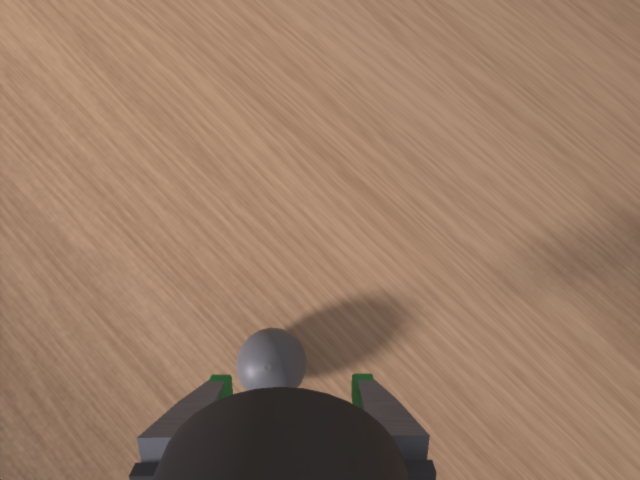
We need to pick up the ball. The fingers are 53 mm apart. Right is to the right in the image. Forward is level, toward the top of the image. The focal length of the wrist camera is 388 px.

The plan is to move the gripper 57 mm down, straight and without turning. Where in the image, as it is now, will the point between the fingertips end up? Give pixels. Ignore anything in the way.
(297, 370)

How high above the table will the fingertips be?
27 mm

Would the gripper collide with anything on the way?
Yes

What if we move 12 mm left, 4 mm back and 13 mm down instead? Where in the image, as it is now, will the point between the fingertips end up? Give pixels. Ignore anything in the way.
(267, 389)
